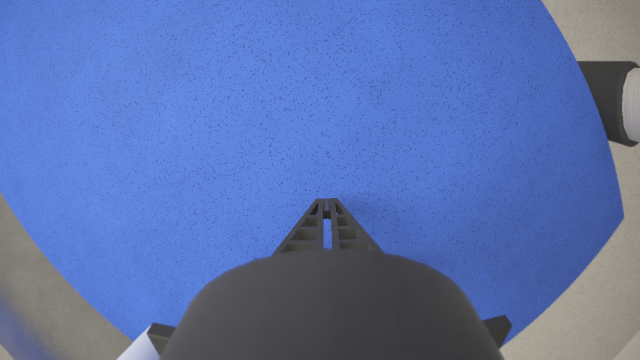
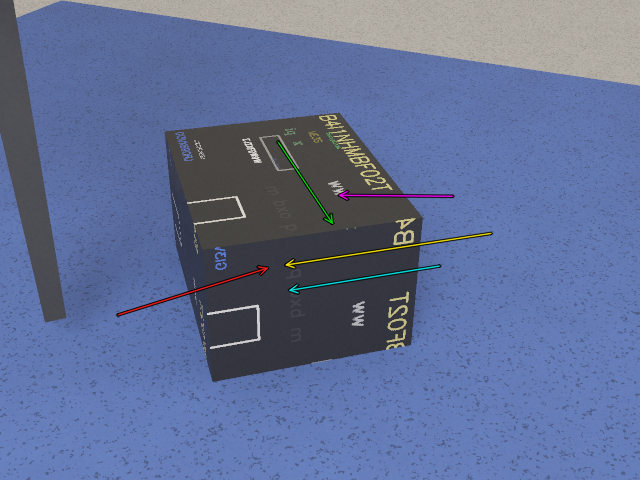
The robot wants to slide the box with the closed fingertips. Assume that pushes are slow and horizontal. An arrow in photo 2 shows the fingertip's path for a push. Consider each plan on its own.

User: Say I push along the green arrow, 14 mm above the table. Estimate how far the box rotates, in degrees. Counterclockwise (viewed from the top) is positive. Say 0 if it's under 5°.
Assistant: -25

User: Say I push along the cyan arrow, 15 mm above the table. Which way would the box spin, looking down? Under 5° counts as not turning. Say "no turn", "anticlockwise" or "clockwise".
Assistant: clockwise
